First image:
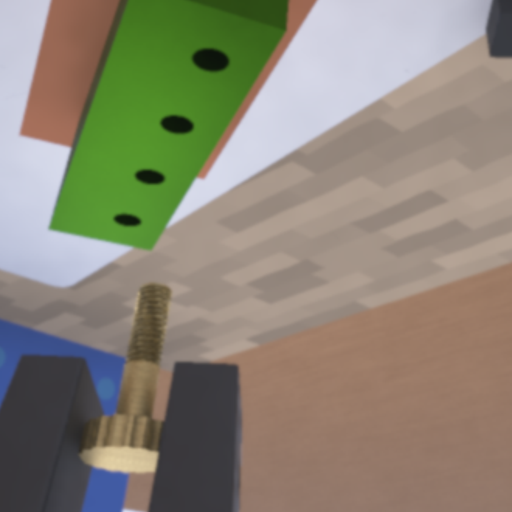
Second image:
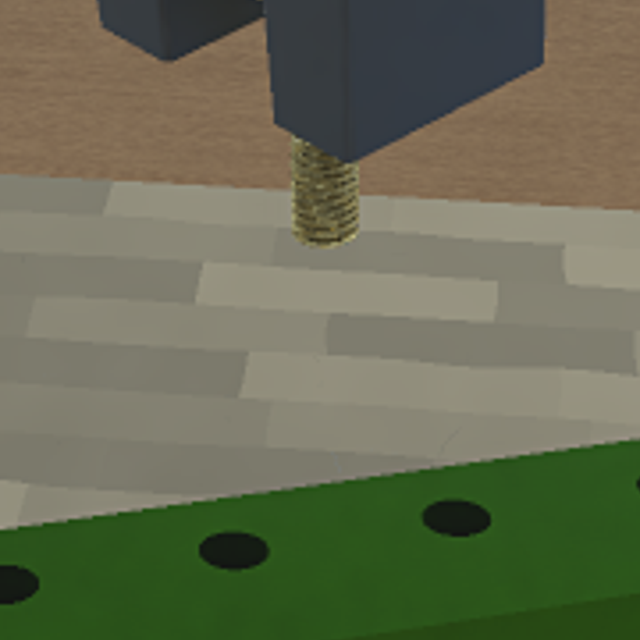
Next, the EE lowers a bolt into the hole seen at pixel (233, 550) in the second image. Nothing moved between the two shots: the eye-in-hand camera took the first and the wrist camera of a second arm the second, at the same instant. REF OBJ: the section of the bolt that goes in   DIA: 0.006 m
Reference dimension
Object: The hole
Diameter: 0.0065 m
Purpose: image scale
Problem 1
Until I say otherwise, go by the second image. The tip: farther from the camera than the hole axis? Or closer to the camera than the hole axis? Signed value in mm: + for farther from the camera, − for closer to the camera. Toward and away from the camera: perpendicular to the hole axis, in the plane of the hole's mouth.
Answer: 5.5
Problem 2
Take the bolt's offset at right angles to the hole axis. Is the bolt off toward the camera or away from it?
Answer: away
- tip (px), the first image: (155, 289)
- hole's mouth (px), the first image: (177, 124)
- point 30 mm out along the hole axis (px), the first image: (150, 273)
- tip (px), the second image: (324, 233)
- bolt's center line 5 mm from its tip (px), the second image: (324, 179)
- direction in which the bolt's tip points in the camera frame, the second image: [0.03, 0.77, 0.64]
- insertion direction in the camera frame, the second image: [-0.01, 0.78, 0.63]
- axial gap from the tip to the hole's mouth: 29.1 mm
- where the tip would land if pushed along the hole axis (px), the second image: (312, 521)
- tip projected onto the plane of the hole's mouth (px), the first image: (180, 150)
